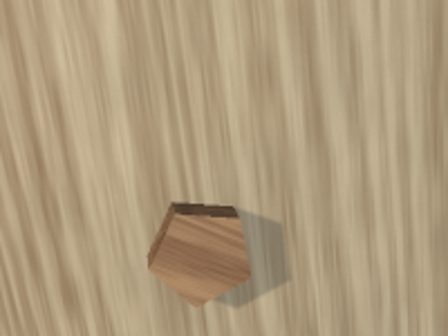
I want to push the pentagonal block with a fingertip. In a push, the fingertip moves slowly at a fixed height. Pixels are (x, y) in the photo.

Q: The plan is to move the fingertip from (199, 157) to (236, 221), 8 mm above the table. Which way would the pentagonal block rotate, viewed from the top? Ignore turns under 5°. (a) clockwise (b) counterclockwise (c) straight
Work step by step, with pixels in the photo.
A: In the photo, it goes mostly down.
The center of mass is at (199, 251).
The push's line passes right of the center of mass.
Pushing down, right of the center of mass, turns it clockwise.
Answer: a
